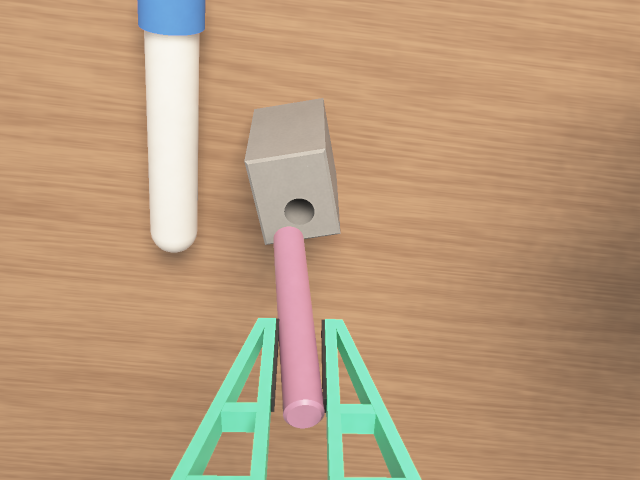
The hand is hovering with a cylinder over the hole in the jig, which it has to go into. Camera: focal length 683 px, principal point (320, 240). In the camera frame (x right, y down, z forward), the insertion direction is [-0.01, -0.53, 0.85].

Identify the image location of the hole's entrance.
(299, 211)
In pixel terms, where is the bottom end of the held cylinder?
(288, 237)
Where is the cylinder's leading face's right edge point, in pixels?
(300, 237)
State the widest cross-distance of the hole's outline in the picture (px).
30 px
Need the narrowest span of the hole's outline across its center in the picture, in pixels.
26 px
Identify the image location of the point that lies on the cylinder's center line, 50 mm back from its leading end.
(299, 365)
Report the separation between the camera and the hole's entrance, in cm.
20.0 cm
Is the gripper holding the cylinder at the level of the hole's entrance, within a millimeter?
no
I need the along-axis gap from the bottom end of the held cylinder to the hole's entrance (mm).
11.4 mm
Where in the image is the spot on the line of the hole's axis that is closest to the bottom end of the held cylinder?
(298, 232)
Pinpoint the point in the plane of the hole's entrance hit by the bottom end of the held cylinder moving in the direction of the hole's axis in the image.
(289, 217)
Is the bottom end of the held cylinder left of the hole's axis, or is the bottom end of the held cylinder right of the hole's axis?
left
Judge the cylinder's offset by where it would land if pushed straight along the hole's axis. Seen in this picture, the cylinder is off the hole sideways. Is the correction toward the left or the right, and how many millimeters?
Toward the right, 2.8 mm
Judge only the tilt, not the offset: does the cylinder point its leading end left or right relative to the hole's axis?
left
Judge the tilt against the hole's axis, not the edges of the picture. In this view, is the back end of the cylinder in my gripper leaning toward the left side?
No
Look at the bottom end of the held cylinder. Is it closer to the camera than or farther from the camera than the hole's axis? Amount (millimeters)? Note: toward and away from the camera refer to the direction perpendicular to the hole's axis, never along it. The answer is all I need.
farther, 2.0 mm
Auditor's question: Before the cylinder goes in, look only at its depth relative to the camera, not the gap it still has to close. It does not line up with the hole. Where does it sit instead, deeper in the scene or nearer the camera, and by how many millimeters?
Deeper in the scene, 2.0 mm
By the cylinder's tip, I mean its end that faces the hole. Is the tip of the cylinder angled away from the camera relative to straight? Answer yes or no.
no
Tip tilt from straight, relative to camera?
2° toward the camera.
